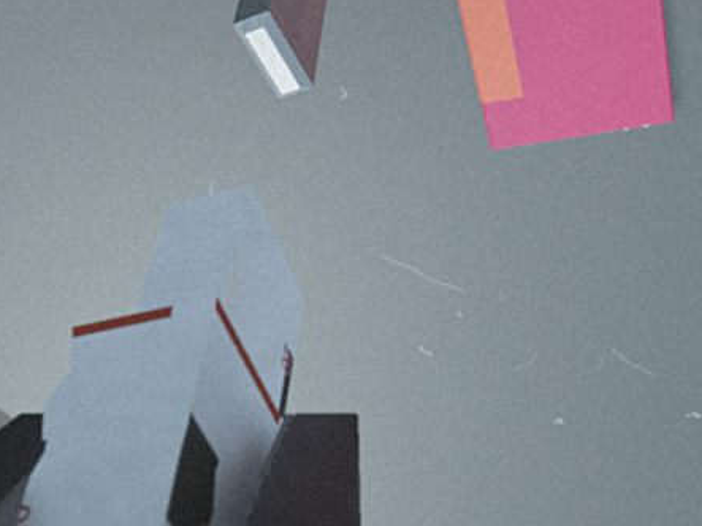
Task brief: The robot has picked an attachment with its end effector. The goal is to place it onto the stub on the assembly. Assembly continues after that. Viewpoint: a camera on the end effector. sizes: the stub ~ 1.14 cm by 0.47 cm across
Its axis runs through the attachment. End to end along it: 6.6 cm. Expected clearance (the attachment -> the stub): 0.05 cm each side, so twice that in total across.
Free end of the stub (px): [272, 61]
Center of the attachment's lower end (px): [237, 252]
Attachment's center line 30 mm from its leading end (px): [190, 460]
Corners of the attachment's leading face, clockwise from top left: [165, 203], [251, 183], [305, 298], [225, 315]
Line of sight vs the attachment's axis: 40°
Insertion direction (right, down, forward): [-0.01, -0.67, 0.74]
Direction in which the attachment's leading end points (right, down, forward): [0.00, -0.64, 0.77]
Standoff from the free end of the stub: 24.7 mm
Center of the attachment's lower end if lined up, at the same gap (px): [247, 192]
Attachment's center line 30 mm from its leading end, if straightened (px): [195, 470]
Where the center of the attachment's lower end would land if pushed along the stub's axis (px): [264, 119]
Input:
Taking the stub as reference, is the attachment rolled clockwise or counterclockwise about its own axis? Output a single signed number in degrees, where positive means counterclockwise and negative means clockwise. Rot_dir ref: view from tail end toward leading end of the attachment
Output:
-7
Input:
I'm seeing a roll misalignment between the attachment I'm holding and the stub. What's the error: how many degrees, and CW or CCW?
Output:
7° CW
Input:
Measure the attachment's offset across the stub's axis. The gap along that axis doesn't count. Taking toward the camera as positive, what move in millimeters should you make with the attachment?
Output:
8.6 mm
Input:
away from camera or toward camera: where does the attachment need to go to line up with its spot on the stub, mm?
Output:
toward camera, 8.6 mm
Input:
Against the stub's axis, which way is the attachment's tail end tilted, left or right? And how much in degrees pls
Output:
Left, 1°
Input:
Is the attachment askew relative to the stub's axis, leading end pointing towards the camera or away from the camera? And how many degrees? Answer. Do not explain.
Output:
Away, 2°
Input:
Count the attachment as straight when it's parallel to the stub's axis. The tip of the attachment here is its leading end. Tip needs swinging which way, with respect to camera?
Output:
Toward the camera.
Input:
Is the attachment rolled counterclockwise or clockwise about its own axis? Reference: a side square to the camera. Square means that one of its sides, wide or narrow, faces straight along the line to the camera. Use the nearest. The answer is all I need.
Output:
Counterclockwise
